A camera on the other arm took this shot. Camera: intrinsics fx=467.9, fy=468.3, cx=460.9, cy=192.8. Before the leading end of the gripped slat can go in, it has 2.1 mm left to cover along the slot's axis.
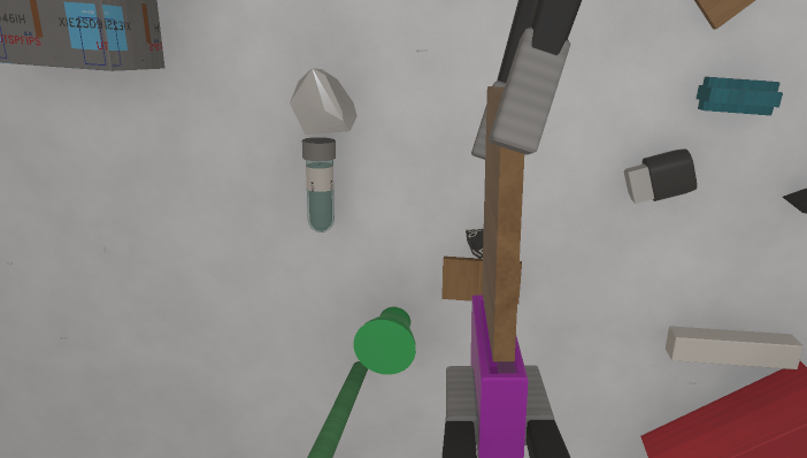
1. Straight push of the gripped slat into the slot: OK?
Yes. It's lined up and straight, so push it straight in.
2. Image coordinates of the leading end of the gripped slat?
[496, 322]
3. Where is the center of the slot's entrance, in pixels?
[495, 330]
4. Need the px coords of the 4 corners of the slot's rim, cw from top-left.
[479, 298], [499, 298], [516, 372], [490, 372]
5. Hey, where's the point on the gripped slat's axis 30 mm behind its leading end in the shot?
[500, 196]
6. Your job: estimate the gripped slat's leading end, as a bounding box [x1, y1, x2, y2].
[481, 291, 514, 362]
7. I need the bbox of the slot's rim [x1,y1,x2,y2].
[479, 298, 516, 372]
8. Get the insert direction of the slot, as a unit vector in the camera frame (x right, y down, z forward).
[-0.01, 0.96, 0.26]
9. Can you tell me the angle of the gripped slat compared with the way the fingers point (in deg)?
22 degrees
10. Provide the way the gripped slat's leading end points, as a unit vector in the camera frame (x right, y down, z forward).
[-0.01, 0.96, 0.26]
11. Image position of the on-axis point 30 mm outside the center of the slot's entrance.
[500, 205]
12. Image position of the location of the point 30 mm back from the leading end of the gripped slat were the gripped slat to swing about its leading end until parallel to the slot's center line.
[500, 196]
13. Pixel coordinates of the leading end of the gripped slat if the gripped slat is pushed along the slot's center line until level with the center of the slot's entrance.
[495, 330]
